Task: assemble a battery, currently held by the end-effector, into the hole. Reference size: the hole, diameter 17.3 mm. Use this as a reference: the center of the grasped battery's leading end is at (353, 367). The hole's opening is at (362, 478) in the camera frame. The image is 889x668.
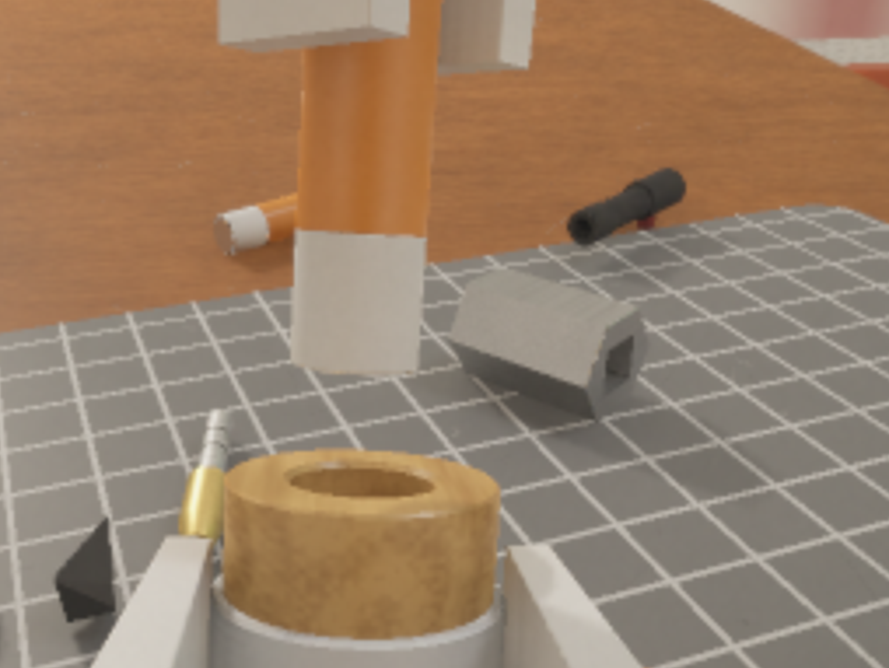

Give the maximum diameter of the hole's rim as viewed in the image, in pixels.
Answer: 146
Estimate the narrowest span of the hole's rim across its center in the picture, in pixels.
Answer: 35
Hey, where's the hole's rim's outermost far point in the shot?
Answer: (363, 462)
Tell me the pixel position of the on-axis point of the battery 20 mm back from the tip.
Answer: (363, 184)
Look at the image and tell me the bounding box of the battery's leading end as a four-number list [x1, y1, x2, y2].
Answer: [290, 358, 417, 376]
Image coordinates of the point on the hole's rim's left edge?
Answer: (289, 475)
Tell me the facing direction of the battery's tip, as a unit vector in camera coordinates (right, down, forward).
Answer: [-0.06, 0.98, 0.17]
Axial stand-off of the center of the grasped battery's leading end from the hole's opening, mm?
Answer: 14 mm
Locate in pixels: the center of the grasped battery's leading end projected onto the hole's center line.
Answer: (367, 362)
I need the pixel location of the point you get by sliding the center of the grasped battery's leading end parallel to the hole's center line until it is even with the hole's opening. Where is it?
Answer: (349, 486)
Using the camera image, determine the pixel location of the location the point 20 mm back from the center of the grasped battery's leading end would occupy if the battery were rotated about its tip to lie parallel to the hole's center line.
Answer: (360, 184)
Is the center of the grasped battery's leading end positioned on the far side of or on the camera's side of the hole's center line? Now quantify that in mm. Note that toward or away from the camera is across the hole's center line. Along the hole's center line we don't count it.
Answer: 4 mm to the camera's side
